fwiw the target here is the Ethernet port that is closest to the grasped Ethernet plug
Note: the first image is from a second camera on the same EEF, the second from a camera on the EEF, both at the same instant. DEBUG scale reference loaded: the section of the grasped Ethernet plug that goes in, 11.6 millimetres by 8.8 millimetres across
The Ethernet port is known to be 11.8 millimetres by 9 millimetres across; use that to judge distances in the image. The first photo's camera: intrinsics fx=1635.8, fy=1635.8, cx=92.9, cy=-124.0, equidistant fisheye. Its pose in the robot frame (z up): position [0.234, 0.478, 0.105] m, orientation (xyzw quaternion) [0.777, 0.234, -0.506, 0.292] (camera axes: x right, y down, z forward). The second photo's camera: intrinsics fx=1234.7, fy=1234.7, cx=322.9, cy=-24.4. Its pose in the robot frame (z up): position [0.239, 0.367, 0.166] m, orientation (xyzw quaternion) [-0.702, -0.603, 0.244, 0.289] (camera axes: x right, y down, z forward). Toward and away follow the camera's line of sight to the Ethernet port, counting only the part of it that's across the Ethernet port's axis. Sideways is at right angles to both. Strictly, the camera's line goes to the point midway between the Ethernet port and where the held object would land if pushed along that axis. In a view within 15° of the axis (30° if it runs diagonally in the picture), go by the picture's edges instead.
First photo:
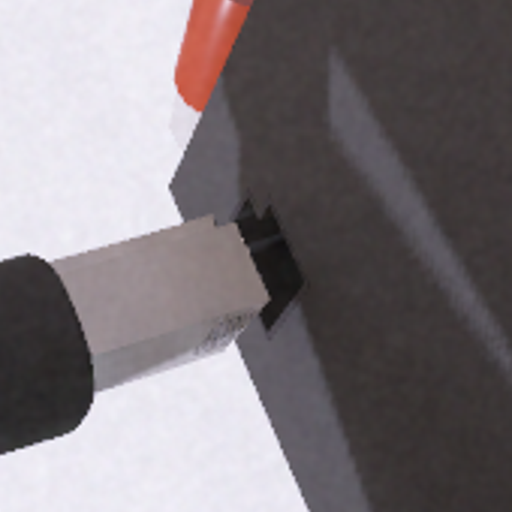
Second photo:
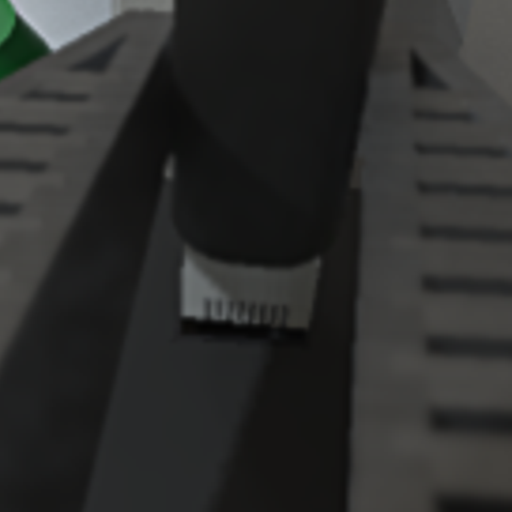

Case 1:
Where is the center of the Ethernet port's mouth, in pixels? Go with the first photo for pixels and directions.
(268, 270)

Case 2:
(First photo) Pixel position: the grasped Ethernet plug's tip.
(231, 288)

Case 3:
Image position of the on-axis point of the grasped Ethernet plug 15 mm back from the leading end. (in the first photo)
(55, 342)

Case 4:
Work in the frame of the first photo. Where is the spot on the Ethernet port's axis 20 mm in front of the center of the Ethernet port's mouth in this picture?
(31, 347)

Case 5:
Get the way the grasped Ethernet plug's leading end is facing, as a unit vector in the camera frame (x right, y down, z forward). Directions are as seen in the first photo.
[0.90, -0.17, 0.39]

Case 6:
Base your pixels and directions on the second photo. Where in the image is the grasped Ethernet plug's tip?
(248, 291)

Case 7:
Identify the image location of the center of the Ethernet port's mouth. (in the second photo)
(245, 305)

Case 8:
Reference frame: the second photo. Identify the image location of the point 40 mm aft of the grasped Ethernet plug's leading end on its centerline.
(278, 5)

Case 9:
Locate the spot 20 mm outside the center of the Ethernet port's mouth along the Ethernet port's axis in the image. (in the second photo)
(236, 184)

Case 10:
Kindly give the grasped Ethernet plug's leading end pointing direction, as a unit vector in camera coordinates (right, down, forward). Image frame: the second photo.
[-0.10, 0.69, 0.72]

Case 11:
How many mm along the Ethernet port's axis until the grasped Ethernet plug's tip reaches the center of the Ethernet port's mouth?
3.6 mm

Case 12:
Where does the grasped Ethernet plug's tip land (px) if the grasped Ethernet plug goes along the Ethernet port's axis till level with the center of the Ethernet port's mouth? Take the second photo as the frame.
(250, 310)

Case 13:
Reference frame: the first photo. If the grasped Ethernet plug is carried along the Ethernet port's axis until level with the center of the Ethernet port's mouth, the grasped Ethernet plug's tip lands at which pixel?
(273, 274)

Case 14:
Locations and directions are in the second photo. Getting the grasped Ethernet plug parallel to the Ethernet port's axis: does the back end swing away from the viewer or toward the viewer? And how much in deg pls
Away, 1 deg

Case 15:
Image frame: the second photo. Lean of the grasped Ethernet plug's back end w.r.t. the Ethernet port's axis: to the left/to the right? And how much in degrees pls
Right, 5 deg

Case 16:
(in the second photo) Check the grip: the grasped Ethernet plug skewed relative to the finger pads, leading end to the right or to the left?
Left
